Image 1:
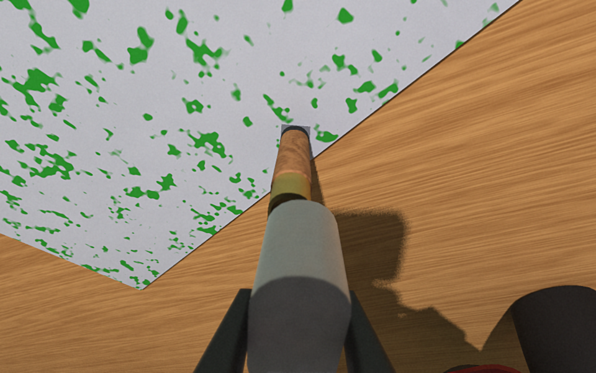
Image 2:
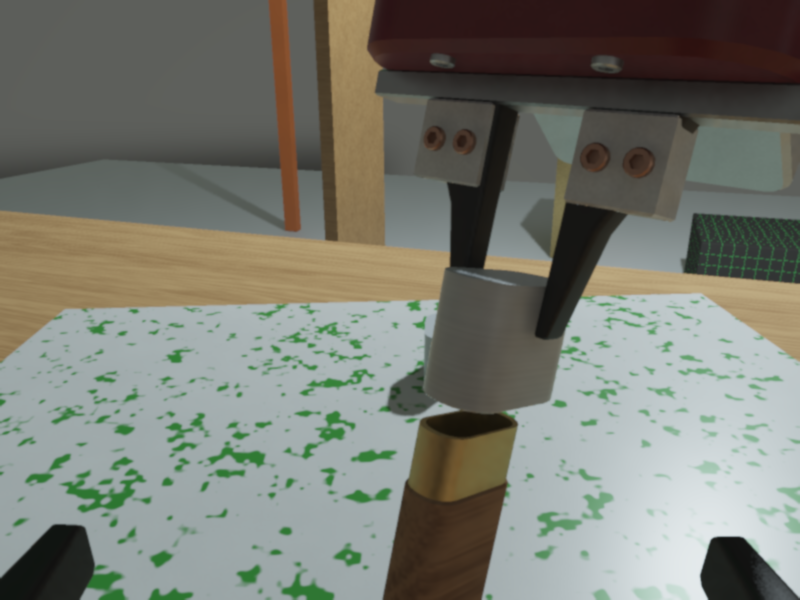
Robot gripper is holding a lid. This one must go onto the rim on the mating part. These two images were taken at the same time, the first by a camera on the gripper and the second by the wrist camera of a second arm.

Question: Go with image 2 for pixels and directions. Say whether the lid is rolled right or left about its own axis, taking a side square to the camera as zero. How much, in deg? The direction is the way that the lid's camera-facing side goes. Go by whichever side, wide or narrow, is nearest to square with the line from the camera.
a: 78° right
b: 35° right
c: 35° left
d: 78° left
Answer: c
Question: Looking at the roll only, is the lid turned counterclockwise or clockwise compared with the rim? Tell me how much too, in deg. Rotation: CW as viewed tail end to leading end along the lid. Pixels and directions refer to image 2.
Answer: clockwise, 1°
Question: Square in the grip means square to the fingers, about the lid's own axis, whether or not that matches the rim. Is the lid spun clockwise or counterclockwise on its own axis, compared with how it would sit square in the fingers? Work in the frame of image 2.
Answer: clockwise
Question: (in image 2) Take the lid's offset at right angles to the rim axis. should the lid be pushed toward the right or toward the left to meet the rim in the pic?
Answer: toward the left
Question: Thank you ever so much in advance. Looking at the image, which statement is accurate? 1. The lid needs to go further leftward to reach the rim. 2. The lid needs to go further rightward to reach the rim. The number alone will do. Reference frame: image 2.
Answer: 1
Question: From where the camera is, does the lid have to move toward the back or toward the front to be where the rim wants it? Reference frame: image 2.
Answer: back
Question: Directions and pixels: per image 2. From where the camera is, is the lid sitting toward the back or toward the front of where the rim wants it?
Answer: front
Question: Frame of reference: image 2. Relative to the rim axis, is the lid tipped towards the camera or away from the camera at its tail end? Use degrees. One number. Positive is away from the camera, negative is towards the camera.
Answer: 0
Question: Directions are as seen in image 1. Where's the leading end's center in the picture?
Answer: (298, 252)
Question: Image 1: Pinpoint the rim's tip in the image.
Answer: (287, 233)
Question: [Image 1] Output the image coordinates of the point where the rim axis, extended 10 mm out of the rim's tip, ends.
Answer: (286, 256)
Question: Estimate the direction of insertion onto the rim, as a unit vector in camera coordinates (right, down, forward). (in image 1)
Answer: [0.01, -0.45, 0.90]
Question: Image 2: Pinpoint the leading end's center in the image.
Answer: (488, 393)
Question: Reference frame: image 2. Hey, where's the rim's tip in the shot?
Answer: (470, 422)
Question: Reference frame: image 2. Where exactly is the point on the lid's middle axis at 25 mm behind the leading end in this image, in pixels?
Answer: (511, 278)
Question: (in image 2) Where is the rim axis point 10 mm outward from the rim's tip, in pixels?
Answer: (479, 378)
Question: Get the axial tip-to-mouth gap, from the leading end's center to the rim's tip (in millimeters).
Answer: 8 mm
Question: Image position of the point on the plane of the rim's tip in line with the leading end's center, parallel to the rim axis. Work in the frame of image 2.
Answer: (481, 428)
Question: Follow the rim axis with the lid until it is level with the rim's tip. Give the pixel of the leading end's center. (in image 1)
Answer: (298, 235)
